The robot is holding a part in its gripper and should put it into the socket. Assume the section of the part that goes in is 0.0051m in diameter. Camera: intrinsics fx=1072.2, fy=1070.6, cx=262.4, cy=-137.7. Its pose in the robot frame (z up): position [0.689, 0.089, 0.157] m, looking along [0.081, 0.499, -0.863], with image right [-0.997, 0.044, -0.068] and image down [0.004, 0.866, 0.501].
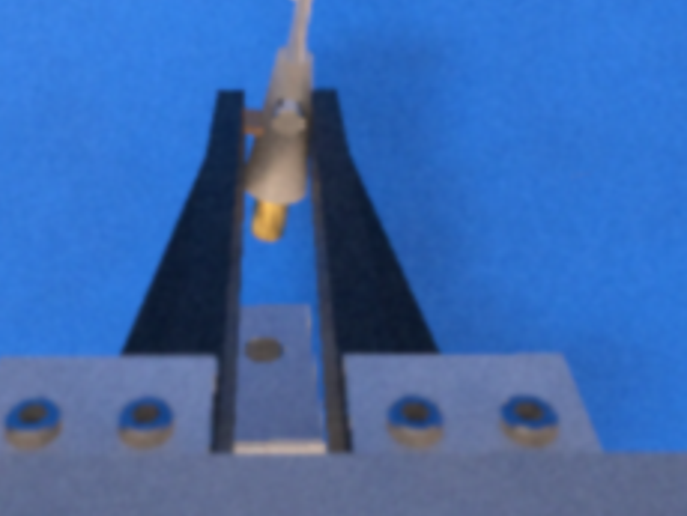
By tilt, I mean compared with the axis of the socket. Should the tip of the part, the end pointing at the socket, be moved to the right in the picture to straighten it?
Yes

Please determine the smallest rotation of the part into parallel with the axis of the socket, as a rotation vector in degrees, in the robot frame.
[3, -3, 8]

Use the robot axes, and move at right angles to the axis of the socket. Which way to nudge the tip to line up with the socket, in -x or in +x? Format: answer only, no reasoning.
+x

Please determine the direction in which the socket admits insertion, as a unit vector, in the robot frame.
[0.01, 0.94, 0.33]

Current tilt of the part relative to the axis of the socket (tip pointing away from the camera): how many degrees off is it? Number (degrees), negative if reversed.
+4

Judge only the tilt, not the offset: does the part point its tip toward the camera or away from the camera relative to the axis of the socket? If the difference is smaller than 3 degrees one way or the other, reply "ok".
Away

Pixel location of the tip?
[267, 231]

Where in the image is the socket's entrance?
[263, 349]

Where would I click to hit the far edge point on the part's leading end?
[267, 220]

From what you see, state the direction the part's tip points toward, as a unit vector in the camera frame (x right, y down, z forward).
[-0.14, 0.96, 0.25]

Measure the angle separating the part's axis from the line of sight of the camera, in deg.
57 degrees

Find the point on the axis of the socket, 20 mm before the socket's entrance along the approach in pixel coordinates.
[262, 224]

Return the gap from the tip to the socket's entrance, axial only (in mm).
19.6 mm

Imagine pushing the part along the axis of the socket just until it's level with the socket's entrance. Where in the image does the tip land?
[268, 353]

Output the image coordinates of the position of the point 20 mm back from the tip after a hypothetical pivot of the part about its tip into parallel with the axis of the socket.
[265, 99]

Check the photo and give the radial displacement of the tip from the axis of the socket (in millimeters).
1.2 mm
